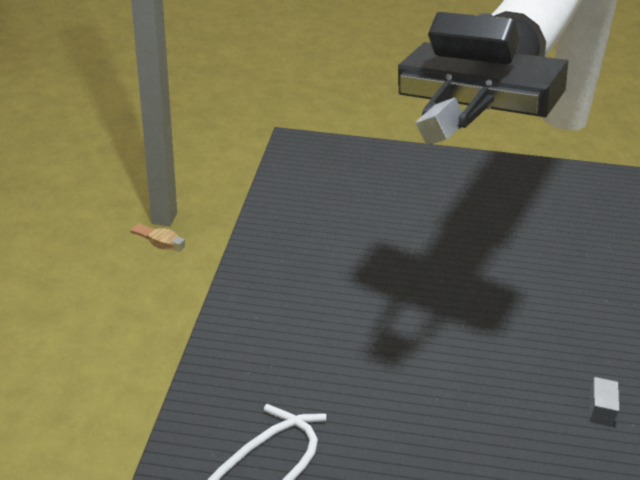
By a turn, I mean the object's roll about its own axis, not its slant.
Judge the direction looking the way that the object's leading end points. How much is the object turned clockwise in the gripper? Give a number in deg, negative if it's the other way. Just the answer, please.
29

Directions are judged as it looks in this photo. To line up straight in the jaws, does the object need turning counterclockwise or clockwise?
Clockwise
